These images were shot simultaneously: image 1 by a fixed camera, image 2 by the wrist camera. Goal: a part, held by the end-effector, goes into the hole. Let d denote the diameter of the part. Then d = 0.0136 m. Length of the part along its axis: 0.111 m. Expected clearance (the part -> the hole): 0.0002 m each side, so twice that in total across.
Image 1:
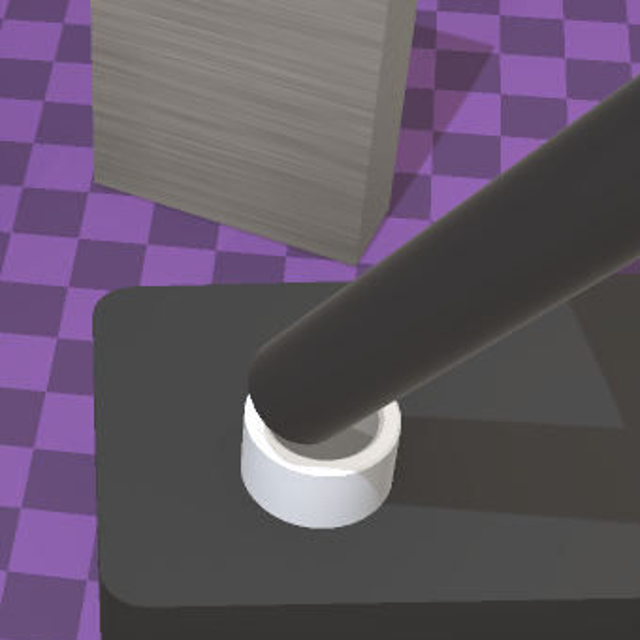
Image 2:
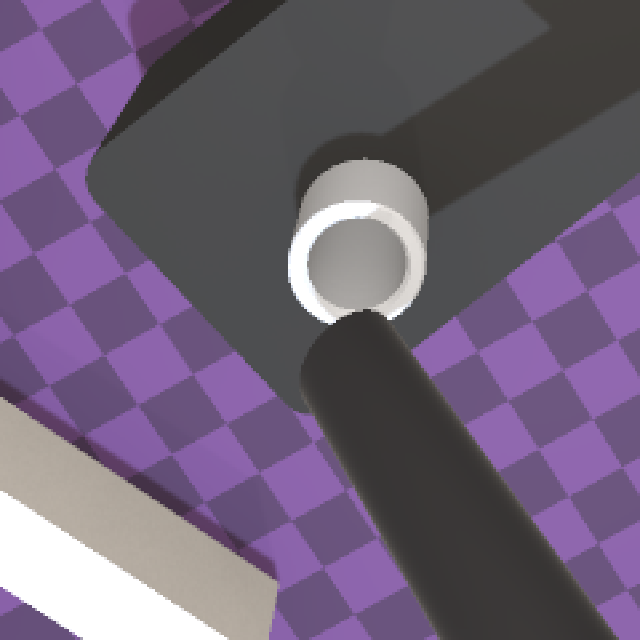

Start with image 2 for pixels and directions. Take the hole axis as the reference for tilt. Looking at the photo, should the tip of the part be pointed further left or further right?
It should be pointed further right.
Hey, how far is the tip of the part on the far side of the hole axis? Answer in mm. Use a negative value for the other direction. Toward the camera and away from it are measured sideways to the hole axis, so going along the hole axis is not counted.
6.1
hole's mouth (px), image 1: (322, 413)
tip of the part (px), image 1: (299, 390)
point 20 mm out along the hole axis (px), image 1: (335, 302)
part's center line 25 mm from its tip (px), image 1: (408, 319)
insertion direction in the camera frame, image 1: [0.05, 0.68, 0.73]
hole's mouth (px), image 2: (356, 267)
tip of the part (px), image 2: (348, 360)
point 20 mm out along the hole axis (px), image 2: (339, 375)
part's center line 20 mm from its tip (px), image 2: (420, 474)
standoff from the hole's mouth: 9.9 mm
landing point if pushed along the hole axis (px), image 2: (356, 307)
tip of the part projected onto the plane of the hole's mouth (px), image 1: (294, 443)
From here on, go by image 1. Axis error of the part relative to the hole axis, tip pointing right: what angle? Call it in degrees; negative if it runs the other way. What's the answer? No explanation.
-26
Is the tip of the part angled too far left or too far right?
Too far left
